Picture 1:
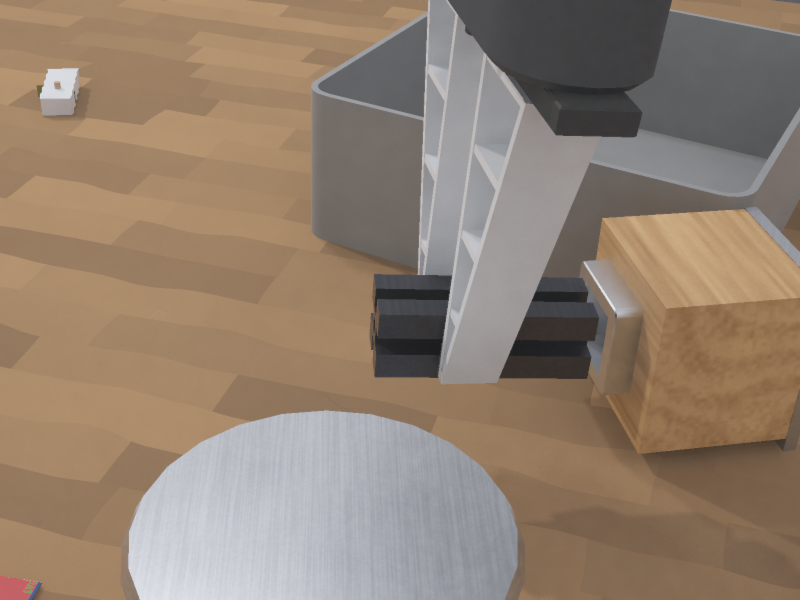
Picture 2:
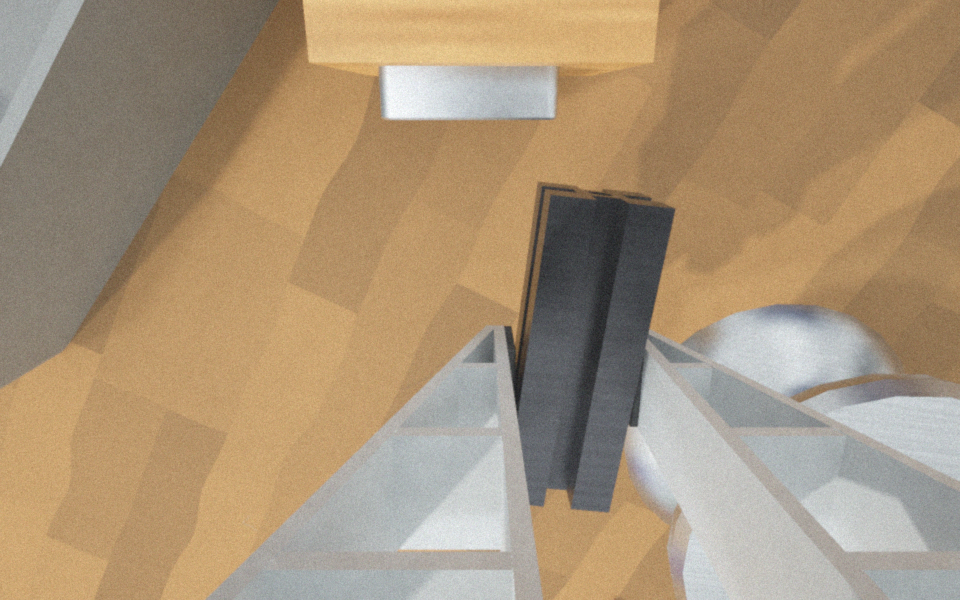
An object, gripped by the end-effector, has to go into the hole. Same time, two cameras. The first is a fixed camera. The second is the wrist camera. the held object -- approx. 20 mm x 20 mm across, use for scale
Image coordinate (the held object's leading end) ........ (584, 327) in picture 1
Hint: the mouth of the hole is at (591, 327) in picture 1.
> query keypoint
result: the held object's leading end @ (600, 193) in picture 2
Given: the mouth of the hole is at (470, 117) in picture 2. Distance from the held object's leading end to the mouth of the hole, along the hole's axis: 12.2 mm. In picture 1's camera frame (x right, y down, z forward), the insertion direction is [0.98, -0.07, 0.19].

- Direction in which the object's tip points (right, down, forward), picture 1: [0.99, 0.02, 0.12]
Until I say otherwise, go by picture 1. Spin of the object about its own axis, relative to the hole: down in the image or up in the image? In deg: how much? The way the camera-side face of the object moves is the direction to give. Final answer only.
0°
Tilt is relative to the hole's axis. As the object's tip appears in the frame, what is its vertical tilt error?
Tip tilted down
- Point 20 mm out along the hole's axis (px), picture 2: (471, 218)
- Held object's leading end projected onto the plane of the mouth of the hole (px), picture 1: (626, 324)
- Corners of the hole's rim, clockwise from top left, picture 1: (584, 280), (608, 317), (598, 375), (576, 336)
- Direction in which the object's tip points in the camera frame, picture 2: [0.11, -0.95, -0.31]
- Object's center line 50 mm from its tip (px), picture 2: (556, 441)
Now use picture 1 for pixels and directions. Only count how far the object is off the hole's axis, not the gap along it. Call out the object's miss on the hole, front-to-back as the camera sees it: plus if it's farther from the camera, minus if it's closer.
-28.1 mm
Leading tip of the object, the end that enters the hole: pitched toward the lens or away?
Toward the lens
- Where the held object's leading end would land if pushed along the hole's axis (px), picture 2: (605, 120)
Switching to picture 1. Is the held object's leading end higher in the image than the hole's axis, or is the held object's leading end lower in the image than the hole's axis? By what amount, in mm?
0.0 mm
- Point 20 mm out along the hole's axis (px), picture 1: (527, 332)
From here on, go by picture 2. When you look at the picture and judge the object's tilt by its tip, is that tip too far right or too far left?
The tip is too far right.
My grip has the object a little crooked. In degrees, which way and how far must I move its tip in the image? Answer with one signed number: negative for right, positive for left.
6°
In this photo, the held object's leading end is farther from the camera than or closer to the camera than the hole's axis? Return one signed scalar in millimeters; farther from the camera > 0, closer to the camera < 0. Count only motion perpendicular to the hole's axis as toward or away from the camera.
-14.2
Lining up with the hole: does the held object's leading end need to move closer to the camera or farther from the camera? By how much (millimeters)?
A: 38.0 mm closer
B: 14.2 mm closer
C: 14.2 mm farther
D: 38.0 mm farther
C
